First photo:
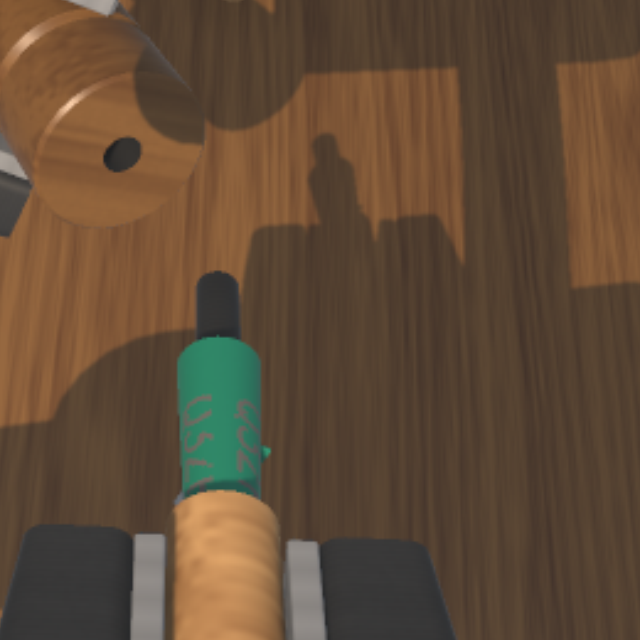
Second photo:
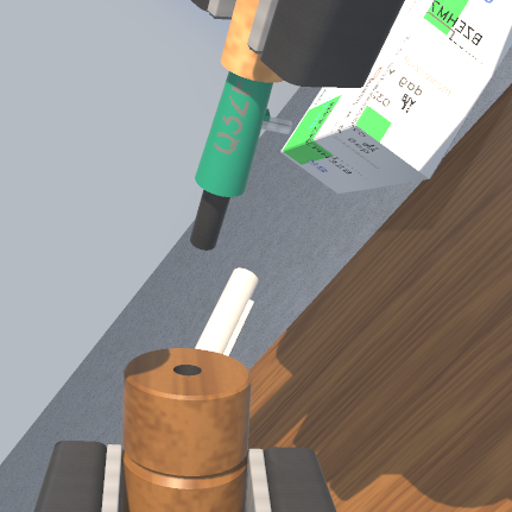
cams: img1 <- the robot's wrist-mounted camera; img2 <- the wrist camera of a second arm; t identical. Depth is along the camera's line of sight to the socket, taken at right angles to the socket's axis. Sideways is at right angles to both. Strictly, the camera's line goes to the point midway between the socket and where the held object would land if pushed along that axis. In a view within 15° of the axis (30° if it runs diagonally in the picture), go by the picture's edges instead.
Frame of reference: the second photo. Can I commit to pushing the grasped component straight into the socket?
Not yet. Tilt the grasped component's back end 12° left and 22° to the far side, pivoting on its tip. Move the grasped component 1 mm left and 2 mm to the near side. Then slide it straight in.
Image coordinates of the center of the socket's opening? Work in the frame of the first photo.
[122, 154]
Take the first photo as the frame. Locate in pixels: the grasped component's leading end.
[217, 286]
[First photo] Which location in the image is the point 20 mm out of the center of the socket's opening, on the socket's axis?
[219, 294]
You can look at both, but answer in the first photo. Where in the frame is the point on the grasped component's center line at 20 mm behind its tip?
[221, 475]
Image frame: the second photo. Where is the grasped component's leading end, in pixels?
[202, 242]
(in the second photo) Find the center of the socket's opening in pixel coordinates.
[187, 370]
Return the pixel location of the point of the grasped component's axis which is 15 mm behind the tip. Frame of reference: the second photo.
[231, 142]
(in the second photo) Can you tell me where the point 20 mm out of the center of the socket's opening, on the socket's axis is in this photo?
[192, 221]
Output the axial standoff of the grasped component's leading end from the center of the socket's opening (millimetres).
17
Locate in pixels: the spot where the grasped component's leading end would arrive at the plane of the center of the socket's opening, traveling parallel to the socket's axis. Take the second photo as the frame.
[198, 363]
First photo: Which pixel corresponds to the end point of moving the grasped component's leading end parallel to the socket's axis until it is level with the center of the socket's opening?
[137, 172]
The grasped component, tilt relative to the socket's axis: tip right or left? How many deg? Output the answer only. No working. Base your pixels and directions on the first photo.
22° right
